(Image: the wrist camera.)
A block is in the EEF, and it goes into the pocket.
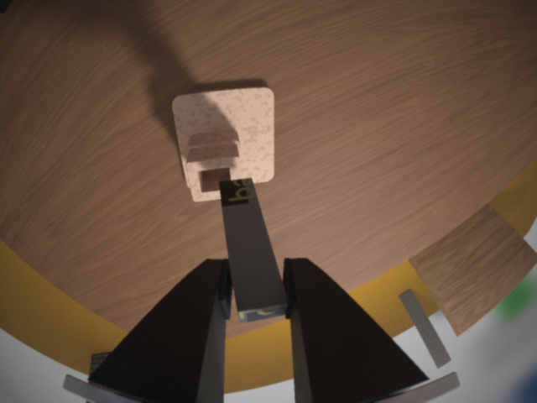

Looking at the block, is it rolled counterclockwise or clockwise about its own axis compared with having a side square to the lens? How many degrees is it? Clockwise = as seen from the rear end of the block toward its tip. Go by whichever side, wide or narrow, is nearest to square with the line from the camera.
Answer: clockwise, 5°

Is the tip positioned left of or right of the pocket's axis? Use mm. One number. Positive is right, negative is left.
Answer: 11.0

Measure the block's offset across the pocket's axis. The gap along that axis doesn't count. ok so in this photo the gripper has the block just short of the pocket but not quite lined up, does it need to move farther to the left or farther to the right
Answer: farther to the left

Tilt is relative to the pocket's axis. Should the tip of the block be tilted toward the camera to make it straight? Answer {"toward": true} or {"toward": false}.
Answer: {"toward": false}

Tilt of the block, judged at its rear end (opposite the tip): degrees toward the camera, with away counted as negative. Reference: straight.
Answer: -7°

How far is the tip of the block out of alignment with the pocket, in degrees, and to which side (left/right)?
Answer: 2 degrees, left

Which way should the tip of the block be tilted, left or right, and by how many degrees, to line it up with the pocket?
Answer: Right, 2 degrees

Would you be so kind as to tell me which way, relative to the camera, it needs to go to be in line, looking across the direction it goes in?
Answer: Away from the camera
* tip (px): (236,189)
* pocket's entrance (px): (215,180)
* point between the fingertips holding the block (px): (257,270)
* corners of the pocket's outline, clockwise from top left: (197,171), (229,167), (232,189), (201,192)
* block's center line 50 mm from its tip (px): (253,273)
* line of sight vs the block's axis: 40°
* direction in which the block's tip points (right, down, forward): [-0.22, -0.67, 0.71]
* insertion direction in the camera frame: [-0.19, -0.58, 0.80]
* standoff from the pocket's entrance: 12.9 mm
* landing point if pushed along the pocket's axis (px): (234,176)
